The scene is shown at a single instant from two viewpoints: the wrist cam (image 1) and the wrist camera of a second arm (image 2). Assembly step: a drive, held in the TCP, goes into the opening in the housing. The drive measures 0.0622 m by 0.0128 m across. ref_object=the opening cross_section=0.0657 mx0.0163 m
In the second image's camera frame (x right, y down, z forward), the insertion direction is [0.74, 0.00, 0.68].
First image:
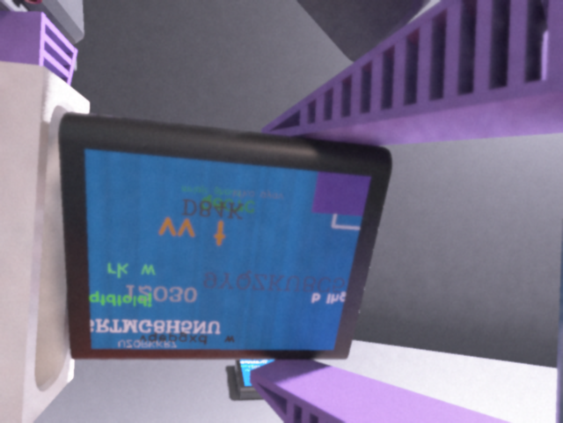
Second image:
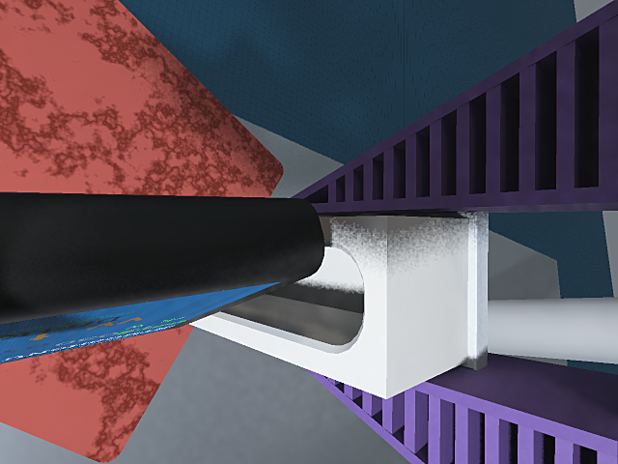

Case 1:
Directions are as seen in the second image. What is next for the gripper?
Twist the drive 19° clockwise, as seen from its tail end. Then guide it straight in.
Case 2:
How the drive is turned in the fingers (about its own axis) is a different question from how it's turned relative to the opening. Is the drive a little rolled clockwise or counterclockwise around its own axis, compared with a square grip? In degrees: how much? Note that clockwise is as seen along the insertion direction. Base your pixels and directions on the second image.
Counterclockwise, 19°
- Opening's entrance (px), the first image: (60, 243)
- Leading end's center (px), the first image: (74, 244)
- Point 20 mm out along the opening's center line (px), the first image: (146, 246)
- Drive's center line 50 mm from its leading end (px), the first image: (279, 255)
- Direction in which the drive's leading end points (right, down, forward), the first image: [-0.98, -0.07, -0.18]
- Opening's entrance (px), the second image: (239, 281)
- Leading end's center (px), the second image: (224, 276)
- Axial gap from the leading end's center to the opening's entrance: 3.7 mm
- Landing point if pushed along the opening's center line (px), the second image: (239, 275)
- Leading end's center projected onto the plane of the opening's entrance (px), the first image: (58, 244)
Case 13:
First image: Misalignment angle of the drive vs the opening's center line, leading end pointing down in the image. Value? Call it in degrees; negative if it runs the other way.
-1
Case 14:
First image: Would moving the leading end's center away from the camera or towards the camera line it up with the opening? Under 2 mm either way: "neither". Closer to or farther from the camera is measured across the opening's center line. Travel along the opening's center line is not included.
neither
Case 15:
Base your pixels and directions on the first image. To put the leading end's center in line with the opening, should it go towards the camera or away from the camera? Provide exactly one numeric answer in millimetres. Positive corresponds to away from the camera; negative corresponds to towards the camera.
1.2
